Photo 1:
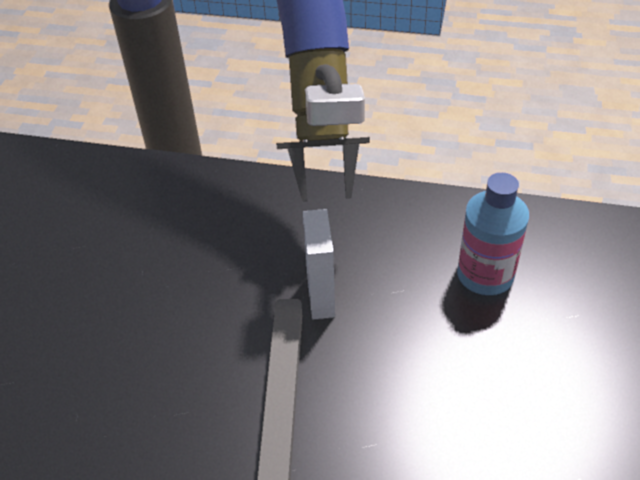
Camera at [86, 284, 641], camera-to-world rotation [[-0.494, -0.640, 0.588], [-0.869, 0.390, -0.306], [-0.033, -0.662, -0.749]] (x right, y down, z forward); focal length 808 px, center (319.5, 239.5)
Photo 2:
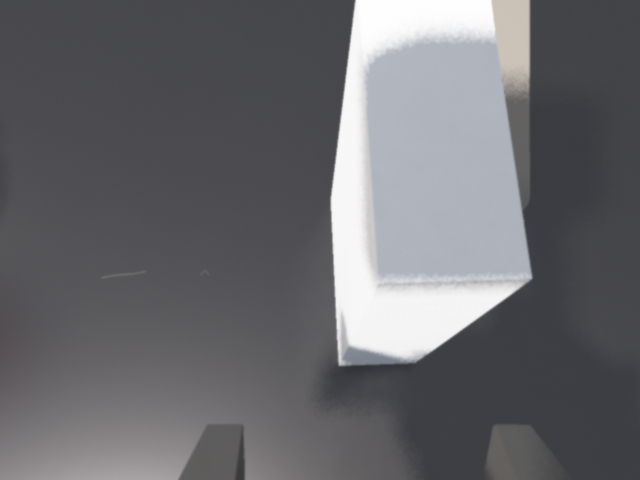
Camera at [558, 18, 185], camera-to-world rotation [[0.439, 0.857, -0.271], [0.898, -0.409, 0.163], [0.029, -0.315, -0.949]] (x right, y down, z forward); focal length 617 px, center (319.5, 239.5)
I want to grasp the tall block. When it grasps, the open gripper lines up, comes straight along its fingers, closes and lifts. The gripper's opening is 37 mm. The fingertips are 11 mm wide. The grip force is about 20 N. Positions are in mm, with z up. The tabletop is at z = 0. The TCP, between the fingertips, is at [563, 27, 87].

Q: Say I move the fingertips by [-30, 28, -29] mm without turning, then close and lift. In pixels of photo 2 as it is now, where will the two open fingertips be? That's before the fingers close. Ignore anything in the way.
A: [319, 253] and [490, 255]

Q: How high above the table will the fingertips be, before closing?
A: 58 mm

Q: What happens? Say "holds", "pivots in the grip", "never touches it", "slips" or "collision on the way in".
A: holds
